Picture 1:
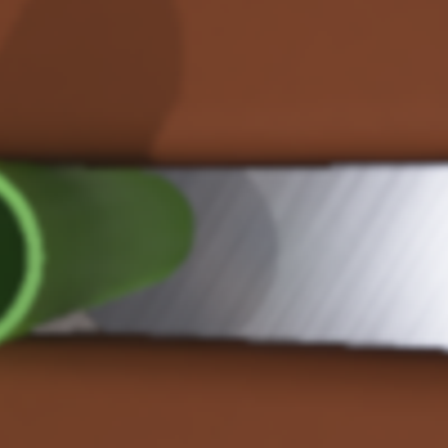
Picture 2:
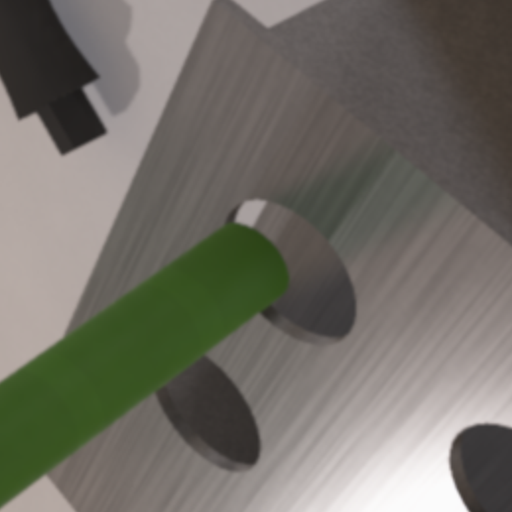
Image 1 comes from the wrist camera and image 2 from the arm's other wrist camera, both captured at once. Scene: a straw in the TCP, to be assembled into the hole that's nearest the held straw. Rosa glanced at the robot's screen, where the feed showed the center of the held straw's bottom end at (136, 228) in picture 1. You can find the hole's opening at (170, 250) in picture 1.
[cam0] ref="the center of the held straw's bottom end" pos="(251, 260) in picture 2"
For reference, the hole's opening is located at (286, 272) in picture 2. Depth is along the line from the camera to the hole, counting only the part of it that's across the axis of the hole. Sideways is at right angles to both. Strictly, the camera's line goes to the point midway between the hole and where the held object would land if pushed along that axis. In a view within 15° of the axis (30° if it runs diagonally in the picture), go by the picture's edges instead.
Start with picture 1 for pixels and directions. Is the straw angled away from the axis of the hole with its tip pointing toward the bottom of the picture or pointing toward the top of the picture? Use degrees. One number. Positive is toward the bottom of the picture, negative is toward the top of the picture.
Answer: -1
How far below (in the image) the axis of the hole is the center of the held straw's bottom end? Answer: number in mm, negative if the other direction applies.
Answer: -1
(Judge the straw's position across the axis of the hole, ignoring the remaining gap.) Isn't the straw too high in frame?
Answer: Yes
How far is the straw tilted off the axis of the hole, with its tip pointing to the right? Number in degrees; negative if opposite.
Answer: -4
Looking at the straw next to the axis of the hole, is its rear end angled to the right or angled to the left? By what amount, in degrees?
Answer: 4° right
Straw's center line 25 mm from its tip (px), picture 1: (96, 234)
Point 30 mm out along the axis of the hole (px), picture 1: (87, 249)
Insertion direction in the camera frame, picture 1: [0.36, -0.04, 0.93]
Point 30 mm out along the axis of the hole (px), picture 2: (15, 438)
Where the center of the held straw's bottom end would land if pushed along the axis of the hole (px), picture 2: (267, 251)
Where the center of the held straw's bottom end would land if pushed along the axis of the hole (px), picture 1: (141, 229)
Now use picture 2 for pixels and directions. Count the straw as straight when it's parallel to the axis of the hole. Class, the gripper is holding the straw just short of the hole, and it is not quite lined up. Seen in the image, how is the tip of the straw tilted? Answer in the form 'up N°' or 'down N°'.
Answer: up 4°
